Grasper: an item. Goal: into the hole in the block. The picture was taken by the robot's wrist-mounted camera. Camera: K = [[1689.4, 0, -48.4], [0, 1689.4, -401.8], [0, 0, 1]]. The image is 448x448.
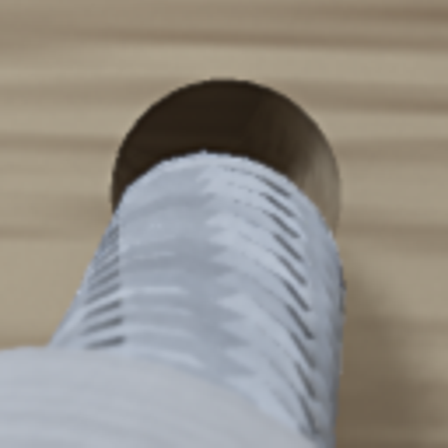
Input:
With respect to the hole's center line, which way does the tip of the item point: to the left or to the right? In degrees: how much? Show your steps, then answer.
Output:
Tip at (222, 271)
20 mm back along its center line: (192, 379)
If it were straight, that would be at (260, 382)
The difference has a component of 62.9 px to the left
At about 14.35 px/mm, that's 62.9 / 14.35 = 4.4 mm
Its tail end leans asin(4.4 / 20) = 13° that way, so its tip points to the right
Answer: Right, 13 degrees

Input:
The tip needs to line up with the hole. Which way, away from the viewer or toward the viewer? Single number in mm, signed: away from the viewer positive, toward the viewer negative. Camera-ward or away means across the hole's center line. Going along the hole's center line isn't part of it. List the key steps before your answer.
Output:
Tip at (222, 271), hole at (225, 194)
Gap along the axis ≈ 12.0 mm
Pushed straight in, it lands at (205, 218)
Its miss has a component of 16.5 px away from the viewer
Scale that way ≈ 11.4 px/mm
Offset = 16.5 / 11.4 = 1.4 mm
Answer: -1.4

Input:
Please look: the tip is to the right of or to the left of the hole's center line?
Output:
Left
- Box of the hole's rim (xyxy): [111, 79, 340, 309]
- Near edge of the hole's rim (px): (186, 85)
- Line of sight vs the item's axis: 22 degrees
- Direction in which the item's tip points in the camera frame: [0.26, 0.00, 0.97]
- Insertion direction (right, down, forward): [0.03, 0.01, 1.00]
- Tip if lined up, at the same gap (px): (245, 244)
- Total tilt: 13 degrees
